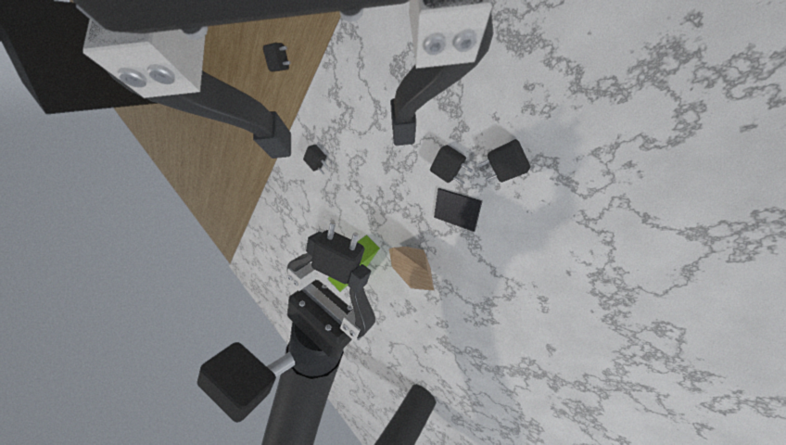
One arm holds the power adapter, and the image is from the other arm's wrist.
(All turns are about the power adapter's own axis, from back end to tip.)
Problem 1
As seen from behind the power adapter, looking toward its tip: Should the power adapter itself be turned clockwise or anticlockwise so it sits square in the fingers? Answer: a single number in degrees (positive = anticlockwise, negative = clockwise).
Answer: 15
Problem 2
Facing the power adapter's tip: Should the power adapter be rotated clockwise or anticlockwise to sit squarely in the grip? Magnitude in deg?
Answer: clockwise, 15 degrees
